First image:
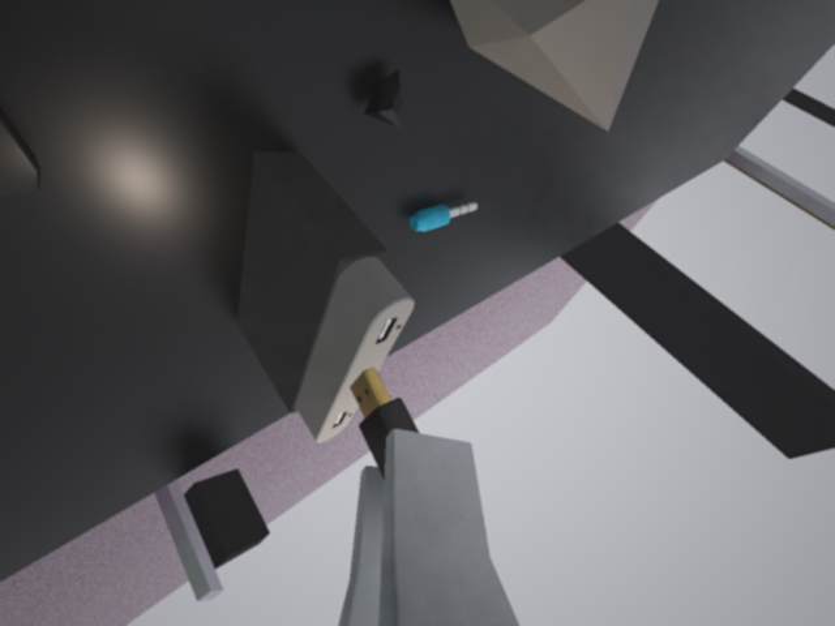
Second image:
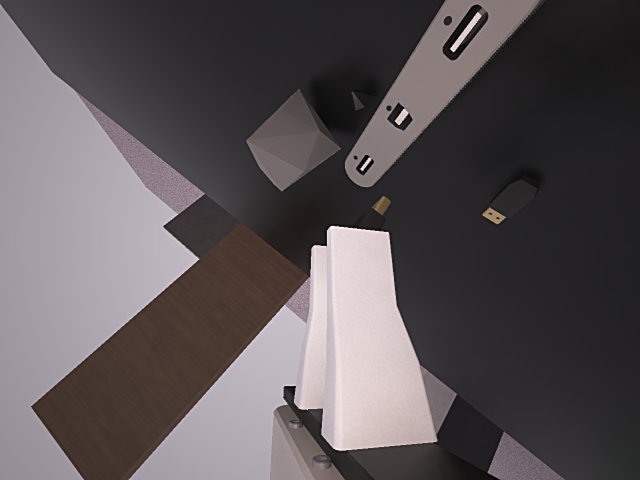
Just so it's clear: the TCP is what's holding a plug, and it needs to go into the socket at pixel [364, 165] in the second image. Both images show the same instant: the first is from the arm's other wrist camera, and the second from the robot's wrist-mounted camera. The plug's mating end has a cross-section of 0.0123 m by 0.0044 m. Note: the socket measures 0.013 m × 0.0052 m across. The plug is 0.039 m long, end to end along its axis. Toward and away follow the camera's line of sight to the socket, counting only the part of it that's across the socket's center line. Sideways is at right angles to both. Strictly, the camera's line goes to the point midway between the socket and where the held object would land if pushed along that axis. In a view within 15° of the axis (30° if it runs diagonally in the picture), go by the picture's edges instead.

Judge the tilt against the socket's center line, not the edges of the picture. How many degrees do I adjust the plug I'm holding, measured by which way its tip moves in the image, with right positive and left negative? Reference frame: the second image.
4.4°
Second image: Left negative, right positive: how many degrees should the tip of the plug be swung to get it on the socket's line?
4.4°
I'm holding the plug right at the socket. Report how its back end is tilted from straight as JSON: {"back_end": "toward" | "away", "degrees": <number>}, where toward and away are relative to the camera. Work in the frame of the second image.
{"back_end": "toward", "degrees": 9.0}
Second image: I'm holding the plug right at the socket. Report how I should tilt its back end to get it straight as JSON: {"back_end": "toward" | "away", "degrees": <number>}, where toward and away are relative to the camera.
{"back_end": "away", "degrees": 9.0}
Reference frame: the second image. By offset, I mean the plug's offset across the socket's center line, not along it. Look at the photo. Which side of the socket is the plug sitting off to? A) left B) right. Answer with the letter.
B
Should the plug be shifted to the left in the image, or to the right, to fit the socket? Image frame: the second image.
It should be shifted to the left.
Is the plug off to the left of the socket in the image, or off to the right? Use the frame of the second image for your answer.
It's off to the right.
